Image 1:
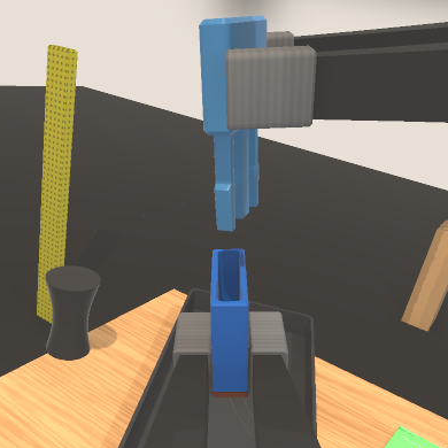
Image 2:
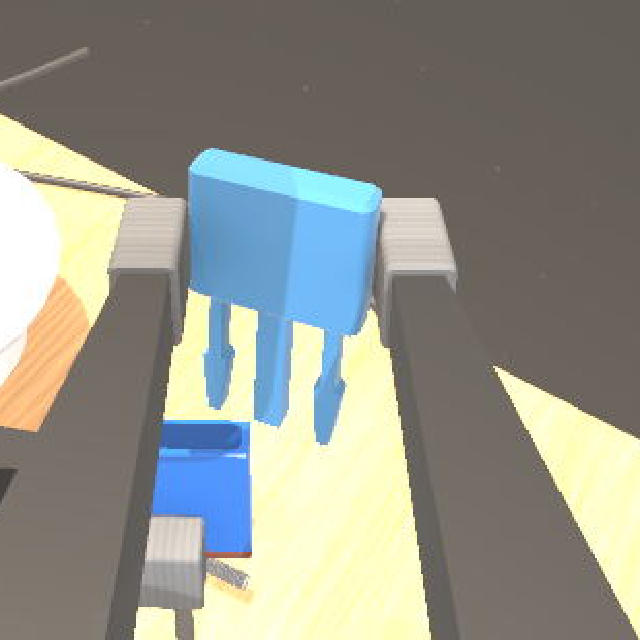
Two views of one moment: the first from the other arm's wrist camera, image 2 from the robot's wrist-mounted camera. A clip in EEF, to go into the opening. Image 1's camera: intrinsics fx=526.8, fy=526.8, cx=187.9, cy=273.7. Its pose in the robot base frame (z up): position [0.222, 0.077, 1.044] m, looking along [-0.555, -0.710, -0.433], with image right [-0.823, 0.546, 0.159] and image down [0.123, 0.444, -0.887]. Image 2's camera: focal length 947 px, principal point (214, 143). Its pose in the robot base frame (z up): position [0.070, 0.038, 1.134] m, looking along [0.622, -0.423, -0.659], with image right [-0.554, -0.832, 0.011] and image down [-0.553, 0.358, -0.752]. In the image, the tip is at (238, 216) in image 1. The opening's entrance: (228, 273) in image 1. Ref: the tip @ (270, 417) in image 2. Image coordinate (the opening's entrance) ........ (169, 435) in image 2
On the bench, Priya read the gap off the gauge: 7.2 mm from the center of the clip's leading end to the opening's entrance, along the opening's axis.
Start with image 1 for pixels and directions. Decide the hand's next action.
Swing the clip's tail end 3° nearer to the camera, pivoting on its tip. Turn it 20° anticlockwise, as seen from its tail end. Shift the clip 3 mm to the left and 17 mm nearer to the camera. Then slide it straight in.
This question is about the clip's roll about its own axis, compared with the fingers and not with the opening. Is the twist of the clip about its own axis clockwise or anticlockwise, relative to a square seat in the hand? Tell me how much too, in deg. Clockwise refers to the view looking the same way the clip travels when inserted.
Clockwise, 20°
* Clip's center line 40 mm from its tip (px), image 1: (235, 45)
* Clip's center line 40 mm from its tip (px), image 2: (282, 208)
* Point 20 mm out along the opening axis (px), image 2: (161, 344)
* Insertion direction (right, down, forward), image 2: [0.04, 0.87, 0.49]
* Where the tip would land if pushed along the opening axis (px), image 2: (270, 449)
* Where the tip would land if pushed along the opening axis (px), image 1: (238, 242)
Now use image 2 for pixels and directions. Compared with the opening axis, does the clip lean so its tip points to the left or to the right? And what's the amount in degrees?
Left, 3°
